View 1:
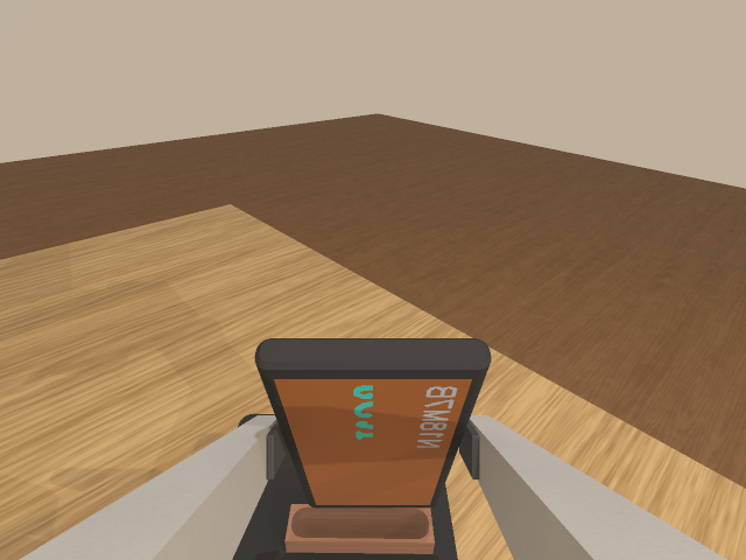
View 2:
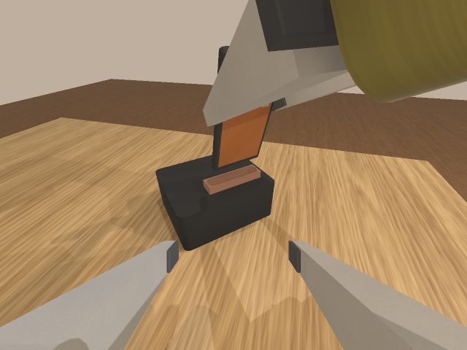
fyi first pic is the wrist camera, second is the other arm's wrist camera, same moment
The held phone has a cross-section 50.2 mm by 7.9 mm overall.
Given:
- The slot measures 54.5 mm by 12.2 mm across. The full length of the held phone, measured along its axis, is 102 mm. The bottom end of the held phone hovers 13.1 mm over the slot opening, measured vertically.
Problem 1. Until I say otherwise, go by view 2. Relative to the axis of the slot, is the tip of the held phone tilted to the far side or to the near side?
Far side
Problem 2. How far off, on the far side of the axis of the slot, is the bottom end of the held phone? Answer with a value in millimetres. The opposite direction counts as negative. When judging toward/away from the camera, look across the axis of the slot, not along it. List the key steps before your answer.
View 2: tip at (235,161), slot at (232,175)
View 1: tip at (372,497), slot at (360,522)
Let g be the gap along the axis, d the offset away from view 2's camera, and s the offset to the right in view 2
s ≈ 2.9 mm
In view 2 it looks 13.2 mm out along the axis: 0.83 g + 0.56 d = 13.2
In view 1 it looks 4.5 mm across the axis (right is positive): 0.5 d + 0.87 s = 4.5
Solving: g = 13.2 mm, d = 4.0 mm
So: 4.0
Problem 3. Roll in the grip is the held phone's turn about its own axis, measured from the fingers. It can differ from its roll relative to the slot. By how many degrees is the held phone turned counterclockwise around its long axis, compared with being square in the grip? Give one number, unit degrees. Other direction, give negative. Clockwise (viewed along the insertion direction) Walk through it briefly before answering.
Across its tip, its midline runs from (213,168) to (256,155)
Square in the fingers, that would run from (213,168) to (256,155)
So it's rolled about 0°
So: 0
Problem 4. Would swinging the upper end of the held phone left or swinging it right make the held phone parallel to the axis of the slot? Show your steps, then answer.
Tip at (235,161)
50 mm back along its center line: (243,118)
If it were straight, that would be at (235,110)
The difference has a component of 7.5 px right
At about 1.23 px/mm, that's 7.5 / 1.23 = 6.1 mm
Its upper end leans asin(6.1 / 50) = 7° that way, so its tip points left
So: Left
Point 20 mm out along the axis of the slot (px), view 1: (361,491)
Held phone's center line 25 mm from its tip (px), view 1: (372,475)
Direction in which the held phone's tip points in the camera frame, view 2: [-0.12, 0.64, 0.76]
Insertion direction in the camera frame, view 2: [0.00, 0.83, 0.56]
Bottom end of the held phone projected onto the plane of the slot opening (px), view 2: (235,173)
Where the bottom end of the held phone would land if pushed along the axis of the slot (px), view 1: (372,517)
